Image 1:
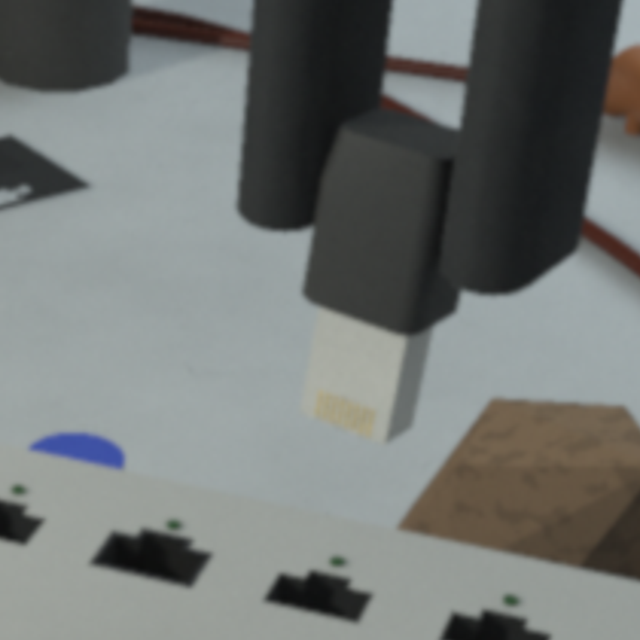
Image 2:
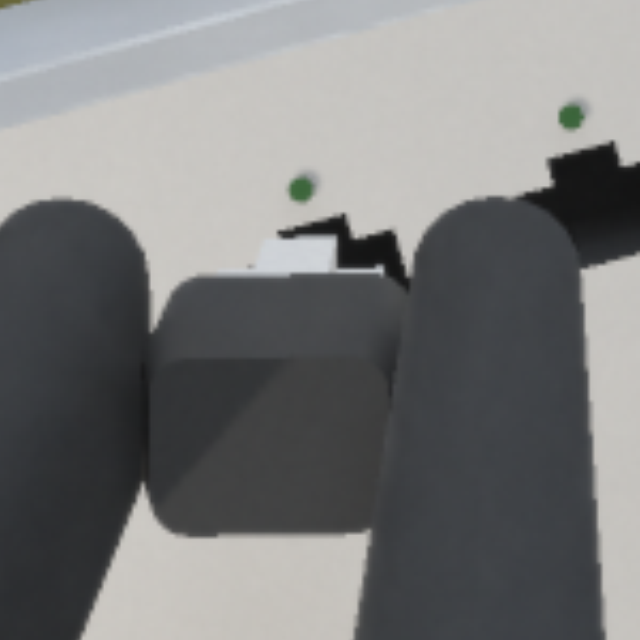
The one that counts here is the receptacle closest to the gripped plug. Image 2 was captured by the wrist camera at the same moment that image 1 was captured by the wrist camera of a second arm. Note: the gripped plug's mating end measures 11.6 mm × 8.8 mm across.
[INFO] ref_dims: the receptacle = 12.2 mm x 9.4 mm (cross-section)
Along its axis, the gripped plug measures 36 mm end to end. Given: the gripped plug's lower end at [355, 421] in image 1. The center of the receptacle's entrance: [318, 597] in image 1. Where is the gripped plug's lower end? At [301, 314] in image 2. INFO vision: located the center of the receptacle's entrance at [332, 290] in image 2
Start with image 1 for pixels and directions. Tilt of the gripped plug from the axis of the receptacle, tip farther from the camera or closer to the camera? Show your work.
If it were straight, the gripped plug would be seen about 61° from end-on
It's seen about 64° from end-on
Its rear end leans 64 - 61 = 3° farther from the camera, so its tip points closer to the camera
Answer: closer
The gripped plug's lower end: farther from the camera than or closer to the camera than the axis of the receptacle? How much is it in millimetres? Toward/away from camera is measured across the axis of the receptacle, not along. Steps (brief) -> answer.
Image 1: tip at [355, 421], receptacle at [318, 597]
Image 2: tip at [301, 314], receptacle at [332, 290]
Let g be the gap along the axis, d the offset away from image 1's camera, and s the offset to the right in image 1
s ≈ 1.9 mm
In image 1 it looks 21.4 mm out along the axis: 0.83 g + 0.55 d = 21.4
In image 2 it looks 2.1 mm out along the axis: 0.29 g - 0.71 d - 0.64 s = 2.1
Solving: g = 22.7 mm, d = 4.6 mm
Answer: farther, 4.6 mm
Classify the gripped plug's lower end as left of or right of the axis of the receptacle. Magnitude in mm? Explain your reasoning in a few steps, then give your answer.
Tip at [355, 421], receptacle at [318, 597]
Gap along the axis ≈ 22.6 mm
Pushed straight in, it lands at [336, 579]
Its miss has a component of 15.7 px right
Scale that way ≈ 8.15 px/mm
Offset = 15.7 / 8.15 = 1.9 mm
Answer: right, 1.9 mm
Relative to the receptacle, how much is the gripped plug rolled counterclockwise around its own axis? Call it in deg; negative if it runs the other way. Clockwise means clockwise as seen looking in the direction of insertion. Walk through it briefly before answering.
Across its tip, its midline runs from [313, 405] to [398, 437]
Matched to the receptacle, that would run from [308, 409] to [402, 433]
So it's rolled about 15° clockwise
Answer: -15
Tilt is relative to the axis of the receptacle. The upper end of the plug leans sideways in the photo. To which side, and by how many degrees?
Right, 4°
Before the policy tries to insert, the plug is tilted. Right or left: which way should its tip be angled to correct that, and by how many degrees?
Right, 4 degrees
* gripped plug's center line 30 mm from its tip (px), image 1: [402, 181]
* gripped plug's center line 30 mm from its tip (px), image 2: [275, 421]
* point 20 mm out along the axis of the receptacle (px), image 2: [312, 369]
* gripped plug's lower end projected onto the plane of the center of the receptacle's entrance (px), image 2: [325, 230]
